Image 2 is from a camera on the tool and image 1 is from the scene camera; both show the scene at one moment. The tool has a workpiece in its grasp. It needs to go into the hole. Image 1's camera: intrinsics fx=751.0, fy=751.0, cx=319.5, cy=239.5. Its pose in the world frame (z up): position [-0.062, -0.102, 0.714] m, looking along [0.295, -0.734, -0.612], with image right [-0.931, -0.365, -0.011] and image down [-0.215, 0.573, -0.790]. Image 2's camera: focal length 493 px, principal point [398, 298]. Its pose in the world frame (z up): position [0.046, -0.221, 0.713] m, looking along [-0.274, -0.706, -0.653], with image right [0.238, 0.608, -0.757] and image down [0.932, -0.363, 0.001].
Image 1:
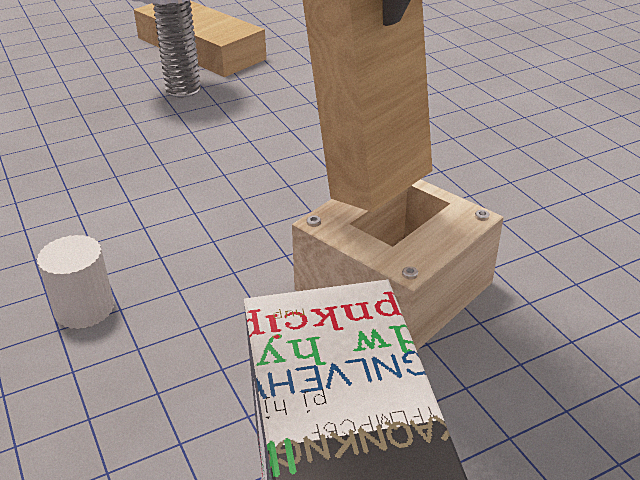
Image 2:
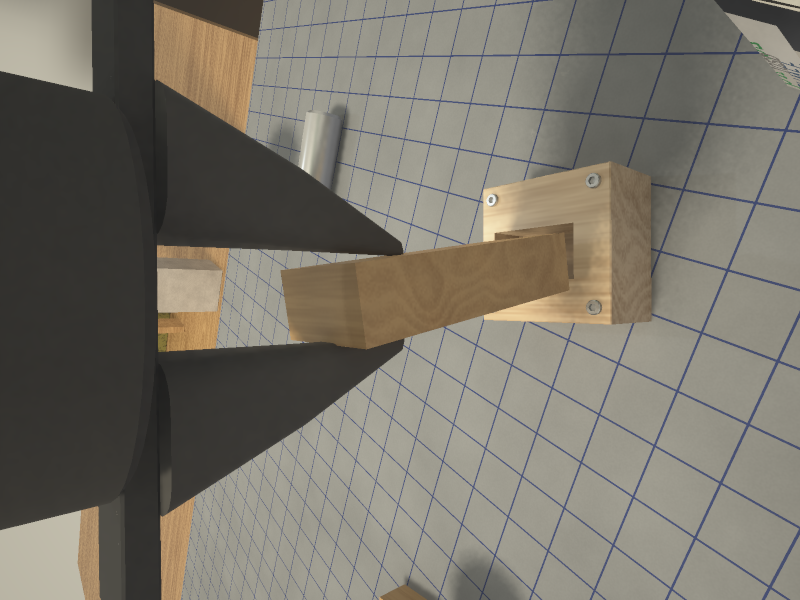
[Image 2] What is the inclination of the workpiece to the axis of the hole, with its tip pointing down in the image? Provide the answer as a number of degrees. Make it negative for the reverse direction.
-9.2

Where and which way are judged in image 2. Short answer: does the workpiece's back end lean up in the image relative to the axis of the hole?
No

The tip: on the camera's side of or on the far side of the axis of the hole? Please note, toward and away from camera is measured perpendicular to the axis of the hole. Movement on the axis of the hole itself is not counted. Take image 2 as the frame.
Camera's side

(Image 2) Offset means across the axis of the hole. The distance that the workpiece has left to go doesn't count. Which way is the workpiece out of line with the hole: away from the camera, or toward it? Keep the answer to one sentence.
It is out of line toward the camera.

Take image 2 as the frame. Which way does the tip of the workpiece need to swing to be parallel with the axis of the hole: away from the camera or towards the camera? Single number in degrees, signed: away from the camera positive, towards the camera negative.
-1.3

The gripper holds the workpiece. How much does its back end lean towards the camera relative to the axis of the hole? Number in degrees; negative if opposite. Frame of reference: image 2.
1.3

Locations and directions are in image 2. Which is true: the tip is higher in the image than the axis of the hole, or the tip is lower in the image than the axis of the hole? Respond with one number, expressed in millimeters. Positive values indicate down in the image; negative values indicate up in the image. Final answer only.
4

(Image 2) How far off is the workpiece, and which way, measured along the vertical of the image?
4 mm toward the bottom

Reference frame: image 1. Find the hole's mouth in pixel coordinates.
[400, 213]

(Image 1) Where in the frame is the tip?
[382, 184]

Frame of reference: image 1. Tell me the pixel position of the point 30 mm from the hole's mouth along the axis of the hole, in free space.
[405, 140]

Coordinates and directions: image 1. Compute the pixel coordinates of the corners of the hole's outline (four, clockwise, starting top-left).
[348, 224], [407, 183], [450, 203], [392, 246]

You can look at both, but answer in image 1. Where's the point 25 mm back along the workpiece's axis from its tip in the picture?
[375, 117]

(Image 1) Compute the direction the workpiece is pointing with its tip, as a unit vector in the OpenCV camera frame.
[0.13, 0.85, 0.52]

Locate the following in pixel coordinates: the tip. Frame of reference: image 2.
[523, 264]

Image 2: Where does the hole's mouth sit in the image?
[531, 254]

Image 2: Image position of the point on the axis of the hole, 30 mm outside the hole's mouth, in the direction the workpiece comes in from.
[478, 249]

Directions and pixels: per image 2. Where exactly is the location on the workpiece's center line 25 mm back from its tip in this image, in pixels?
[476, 273]

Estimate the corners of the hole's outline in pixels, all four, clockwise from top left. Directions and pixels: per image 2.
[494, 232], [573, 222], [573, 278], [494, 281]

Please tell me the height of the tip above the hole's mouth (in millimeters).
13 mm

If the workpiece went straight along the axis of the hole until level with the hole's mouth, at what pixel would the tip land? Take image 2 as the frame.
[544, 266]

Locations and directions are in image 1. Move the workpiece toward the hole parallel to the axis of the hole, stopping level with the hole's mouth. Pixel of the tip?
[380, 215]

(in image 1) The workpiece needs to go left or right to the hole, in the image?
Right

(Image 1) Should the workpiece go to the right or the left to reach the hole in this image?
The right
